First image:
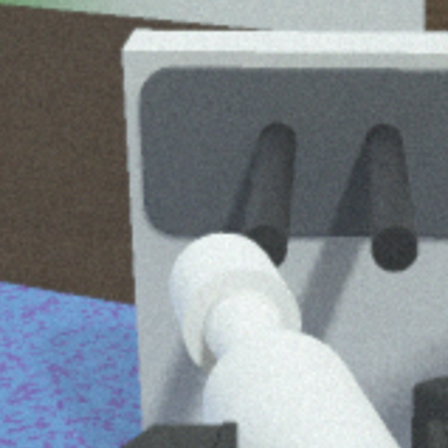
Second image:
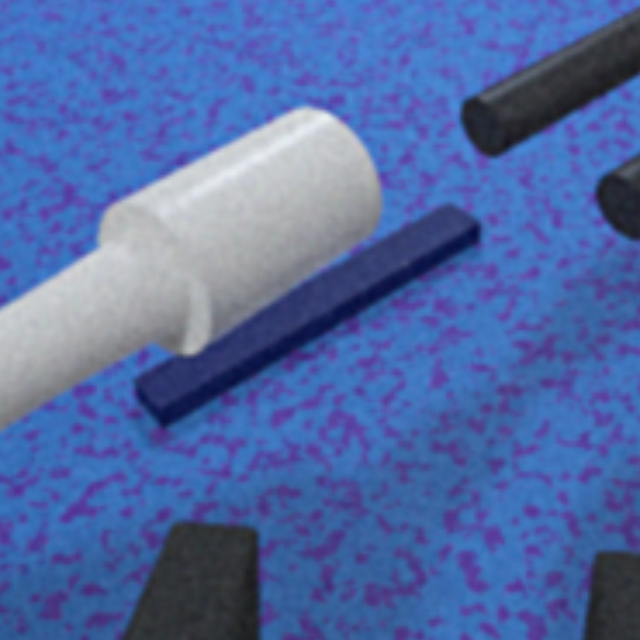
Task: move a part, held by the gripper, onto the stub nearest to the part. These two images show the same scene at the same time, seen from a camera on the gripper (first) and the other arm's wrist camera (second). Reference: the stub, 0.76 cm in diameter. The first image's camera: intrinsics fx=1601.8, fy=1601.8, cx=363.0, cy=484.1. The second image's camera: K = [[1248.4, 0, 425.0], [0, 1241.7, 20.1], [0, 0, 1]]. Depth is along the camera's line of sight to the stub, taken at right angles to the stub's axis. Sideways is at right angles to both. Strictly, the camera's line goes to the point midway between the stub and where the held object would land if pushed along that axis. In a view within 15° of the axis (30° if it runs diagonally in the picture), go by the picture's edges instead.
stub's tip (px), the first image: [263, 248]
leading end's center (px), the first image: [222, 286]
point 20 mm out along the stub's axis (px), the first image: [257, 290]
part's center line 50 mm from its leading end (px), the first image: [268, 381]
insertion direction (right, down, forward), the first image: [-0.02, -0.44, 0.90]
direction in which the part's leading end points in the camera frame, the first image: [-0.19, -0.34, 0.92]
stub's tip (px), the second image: [482, 128]
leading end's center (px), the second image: [327, 176]
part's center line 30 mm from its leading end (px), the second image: [100, 310]
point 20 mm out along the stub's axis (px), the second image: [342, 205]
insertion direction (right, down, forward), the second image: [0.75, -0.36, 0.56]
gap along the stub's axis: 1.79 cm
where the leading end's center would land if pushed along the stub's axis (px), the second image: [451, 110]
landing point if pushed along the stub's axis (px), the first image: [230, 248]

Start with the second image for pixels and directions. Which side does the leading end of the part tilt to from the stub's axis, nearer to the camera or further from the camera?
further

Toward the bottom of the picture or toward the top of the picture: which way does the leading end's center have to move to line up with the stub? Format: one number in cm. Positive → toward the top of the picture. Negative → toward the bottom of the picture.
-0.35

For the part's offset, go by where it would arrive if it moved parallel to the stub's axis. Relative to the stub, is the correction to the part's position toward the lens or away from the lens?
Toward the lens

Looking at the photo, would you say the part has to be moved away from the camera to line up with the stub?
No
